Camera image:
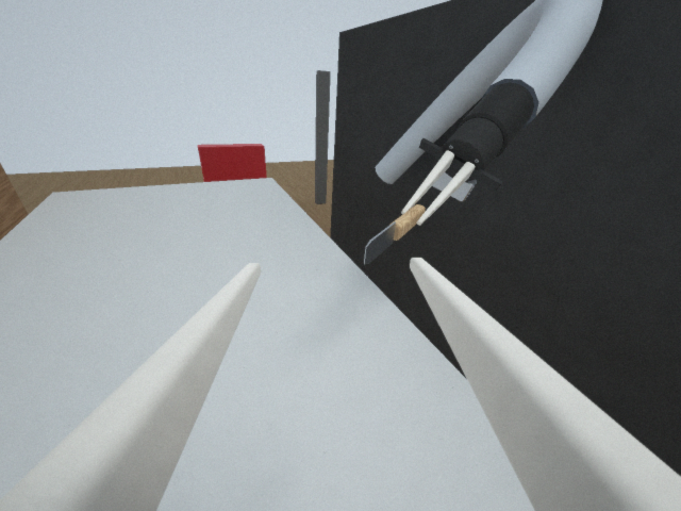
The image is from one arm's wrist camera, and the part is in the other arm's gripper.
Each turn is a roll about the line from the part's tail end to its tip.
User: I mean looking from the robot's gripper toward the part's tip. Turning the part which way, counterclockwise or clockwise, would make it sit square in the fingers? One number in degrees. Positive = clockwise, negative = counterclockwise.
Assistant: -18
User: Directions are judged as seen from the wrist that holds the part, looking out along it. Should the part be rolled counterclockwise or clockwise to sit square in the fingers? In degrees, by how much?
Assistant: 18° counterclockwise
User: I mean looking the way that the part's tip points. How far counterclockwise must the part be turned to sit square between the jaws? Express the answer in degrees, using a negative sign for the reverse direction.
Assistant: 18
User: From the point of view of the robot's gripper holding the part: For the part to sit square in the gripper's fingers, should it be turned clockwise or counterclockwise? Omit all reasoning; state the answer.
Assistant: Counterclockwise
